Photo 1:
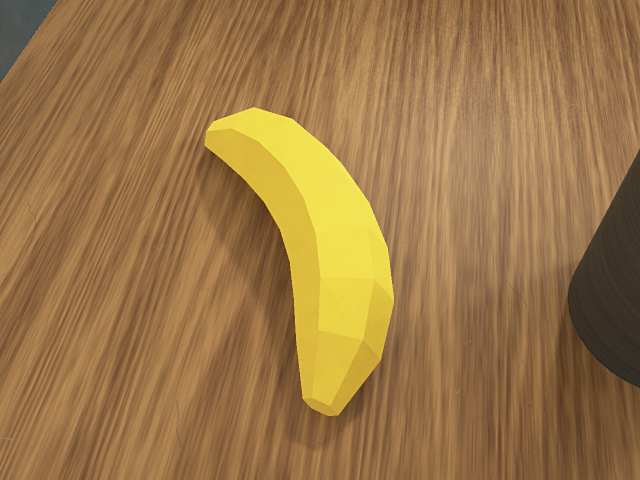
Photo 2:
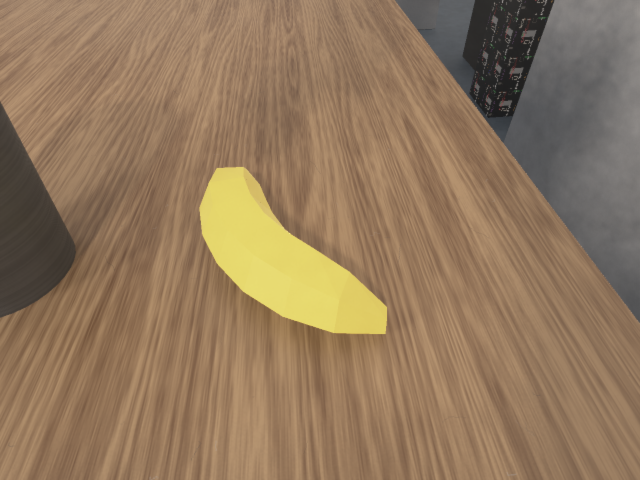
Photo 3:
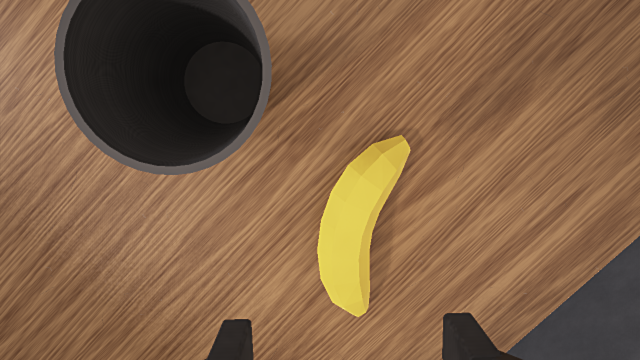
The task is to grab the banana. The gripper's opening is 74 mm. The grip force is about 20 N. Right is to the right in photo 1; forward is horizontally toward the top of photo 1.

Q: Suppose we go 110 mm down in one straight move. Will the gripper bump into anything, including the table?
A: No.
